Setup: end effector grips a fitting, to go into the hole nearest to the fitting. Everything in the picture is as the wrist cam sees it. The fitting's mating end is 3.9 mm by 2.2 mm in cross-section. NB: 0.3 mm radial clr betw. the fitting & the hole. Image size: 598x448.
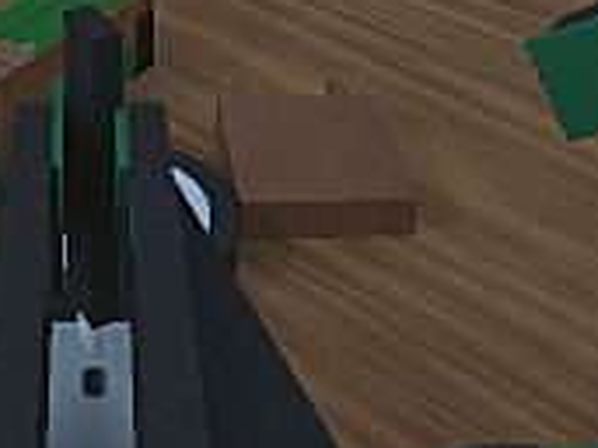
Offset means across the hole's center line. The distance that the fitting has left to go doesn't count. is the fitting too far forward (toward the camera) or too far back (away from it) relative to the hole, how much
too far back, 1.8 mm
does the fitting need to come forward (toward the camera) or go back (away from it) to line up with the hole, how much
forward, 1.8 mm
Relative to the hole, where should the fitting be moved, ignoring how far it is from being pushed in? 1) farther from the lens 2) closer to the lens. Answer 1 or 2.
2
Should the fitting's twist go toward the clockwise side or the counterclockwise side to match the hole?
clockwise
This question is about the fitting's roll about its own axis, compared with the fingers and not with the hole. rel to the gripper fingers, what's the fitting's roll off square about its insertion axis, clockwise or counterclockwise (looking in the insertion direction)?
counterclockwise
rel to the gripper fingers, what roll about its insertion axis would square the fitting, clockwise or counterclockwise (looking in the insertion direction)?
clockwise
